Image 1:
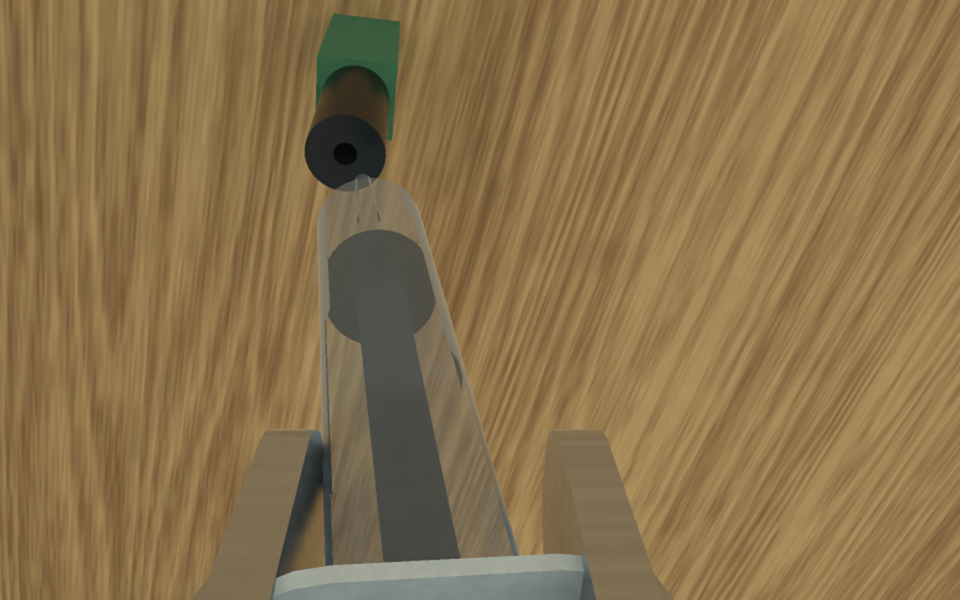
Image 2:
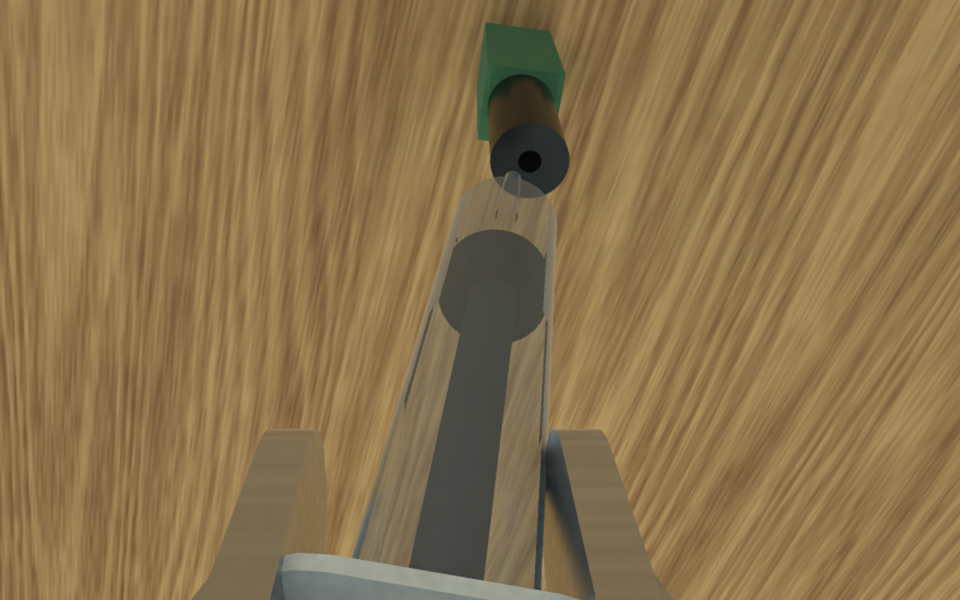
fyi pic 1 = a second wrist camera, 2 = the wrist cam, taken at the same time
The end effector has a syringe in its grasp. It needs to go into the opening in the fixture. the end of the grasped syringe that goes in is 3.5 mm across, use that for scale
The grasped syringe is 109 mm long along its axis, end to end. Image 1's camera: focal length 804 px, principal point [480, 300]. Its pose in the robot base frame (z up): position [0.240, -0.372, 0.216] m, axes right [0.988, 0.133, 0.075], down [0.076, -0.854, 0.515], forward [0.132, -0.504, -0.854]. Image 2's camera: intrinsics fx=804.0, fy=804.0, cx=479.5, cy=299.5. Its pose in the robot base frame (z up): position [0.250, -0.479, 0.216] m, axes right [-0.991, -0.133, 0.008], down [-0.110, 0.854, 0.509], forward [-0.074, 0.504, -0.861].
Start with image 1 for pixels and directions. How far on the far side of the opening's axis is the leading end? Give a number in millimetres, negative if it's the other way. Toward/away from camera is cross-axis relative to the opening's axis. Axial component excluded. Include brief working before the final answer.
Image 1: leading end at [362, 181], opening at [345, 154]
Image 2: leading end at [512, 178], opening at [529, 161]
Let g be the gap along the axis, d the offset away from image 1's camera, and s the offset to the right in image 1
s ≈ 3.8 mm
In image 1 it looks 4.0 mm out along the axis: 0.36 g + 0.93 d - 0.03 s = 4.0
In image 2 it looks 2.3 mm out along the axis: 0.36 g - 0.85 d - 0.38 s = 2.3
Solving: g = 10.9 mm, d = 0.2 mm
Final answer: +0.2
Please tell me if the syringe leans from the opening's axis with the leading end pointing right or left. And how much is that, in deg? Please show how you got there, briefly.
Leading end at [362, 181]
50 mm back along its center line: [387, 338]
If it were straight, that would be at [342, 345]
The difference has a component of 43.4 px right
At about 8.46 px/mm, that's 43.4 / 8.46 = 5.1 mm
Its back end leans asin(5.1 / 50) = 6° that way, so its leading end points left
Final answer: Left, 6 degrees
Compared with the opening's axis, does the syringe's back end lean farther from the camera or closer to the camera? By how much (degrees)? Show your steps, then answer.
Leading end at [362, 181]
50 mm back along its center line: [387, 338]
If it were straight, that would be at [342, 345]
The difference has a component of 12.1 px closer to the camera
At about 6.98 px/mm, that's 12.1 / 6.98 = 1.7 mm
Its back end leans asin(1.7 / 50) = 2° that way, so its leading end points farther from the camera
Final answer: Closer, 2 degrees
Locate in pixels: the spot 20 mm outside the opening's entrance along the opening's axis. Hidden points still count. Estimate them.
[336, 198]
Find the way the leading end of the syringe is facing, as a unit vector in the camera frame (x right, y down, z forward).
[-0.18, -0.50, 0.85]
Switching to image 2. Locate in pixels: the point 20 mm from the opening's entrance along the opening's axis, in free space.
[537, 205]
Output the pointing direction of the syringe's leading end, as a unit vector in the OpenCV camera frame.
[0.10, -0.52, 0.85]
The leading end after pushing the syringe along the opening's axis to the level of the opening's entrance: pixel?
[510, 156]
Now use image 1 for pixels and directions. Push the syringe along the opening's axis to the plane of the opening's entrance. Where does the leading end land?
[365, 158]
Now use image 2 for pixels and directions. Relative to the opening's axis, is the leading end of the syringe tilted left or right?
Right
